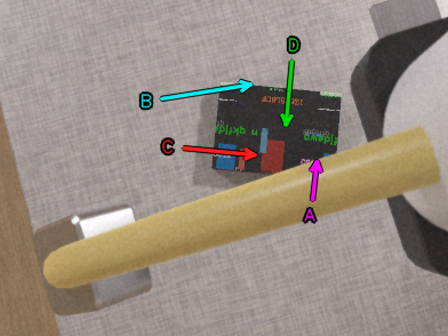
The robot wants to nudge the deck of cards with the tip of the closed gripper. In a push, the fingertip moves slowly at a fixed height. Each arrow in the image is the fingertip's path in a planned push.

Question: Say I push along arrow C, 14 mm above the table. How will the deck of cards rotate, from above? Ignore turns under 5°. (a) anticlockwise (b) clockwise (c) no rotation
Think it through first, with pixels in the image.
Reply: The push goes from [183, 148] to [254, 155].
In the image, it goes mostly right.
The center of mass is at [276, 132].
The push's line passes below the center of mass.
Pushing right, below the center of mass, turns it counterclockwise.
Answer: a
